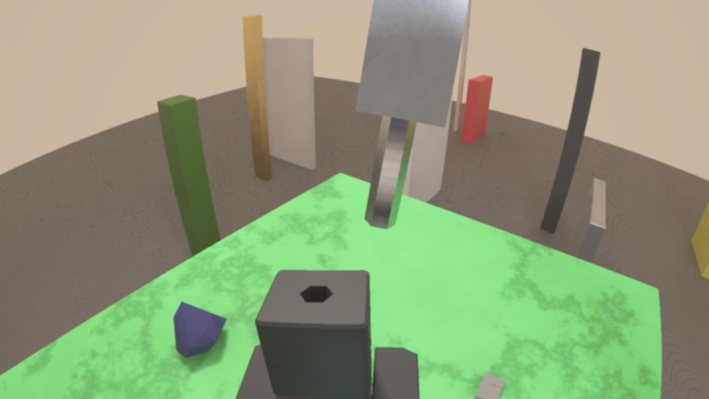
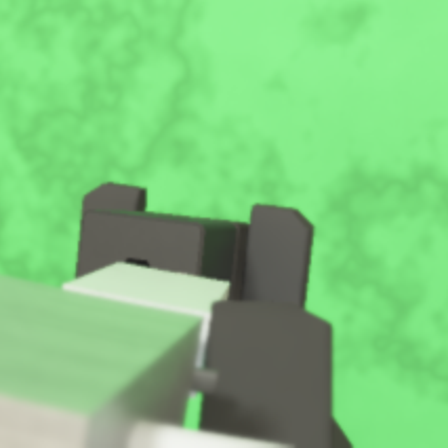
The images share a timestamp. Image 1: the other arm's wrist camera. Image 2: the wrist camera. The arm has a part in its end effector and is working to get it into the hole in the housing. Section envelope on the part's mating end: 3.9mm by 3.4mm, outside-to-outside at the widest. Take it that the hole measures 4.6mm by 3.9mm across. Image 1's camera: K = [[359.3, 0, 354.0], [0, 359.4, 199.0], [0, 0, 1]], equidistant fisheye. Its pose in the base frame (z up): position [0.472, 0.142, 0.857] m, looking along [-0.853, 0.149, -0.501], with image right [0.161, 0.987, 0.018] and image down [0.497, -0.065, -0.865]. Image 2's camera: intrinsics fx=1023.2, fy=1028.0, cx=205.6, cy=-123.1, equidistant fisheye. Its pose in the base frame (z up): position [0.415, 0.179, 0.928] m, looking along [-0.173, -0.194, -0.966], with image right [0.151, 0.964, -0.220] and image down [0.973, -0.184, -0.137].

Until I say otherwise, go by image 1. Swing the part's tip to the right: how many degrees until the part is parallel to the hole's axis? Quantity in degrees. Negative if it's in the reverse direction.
+11
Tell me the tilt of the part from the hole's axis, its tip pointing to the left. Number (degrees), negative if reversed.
+11
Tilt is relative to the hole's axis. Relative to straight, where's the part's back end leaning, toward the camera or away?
It's leaning toward the camera.
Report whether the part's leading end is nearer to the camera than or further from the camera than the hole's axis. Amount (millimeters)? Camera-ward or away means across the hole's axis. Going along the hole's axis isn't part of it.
Nearer, 0.6 mm
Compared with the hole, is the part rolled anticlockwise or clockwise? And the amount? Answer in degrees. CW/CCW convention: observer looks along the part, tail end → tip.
Clockwise, 4°
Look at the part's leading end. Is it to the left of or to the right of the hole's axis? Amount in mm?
Right, 8.7 mm
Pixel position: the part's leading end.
[379, 222]
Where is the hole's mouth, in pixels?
[316, 293]
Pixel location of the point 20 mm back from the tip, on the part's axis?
[411, 56]
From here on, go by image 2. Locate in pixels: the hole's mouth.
[135, 277]
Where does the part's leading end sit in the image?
[184, 290]
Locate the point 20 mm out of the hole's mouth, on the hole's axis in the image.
[61, 286]
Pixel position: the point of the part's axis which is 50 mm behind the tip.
[82, 384]
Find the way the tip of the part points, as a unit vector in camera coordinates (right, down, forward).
[0.08, 0.30, 0.95]
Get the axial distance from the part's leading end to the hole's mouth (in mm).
10.3 mm
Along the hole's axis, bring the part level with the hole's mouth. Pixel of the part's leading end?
[212, 284]
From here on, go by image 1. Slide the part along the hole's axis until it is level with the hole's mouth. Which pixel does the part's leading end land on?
[380, 292]
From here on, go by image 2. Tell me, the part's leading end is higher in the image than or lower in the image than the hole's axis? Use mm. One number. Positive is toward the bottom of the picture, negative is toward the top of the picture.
+2.3
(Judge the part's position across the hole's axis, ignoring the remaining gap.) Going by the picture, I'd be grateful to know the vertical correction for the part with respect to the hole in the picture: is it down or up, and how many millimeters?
Up, 2.3 mm
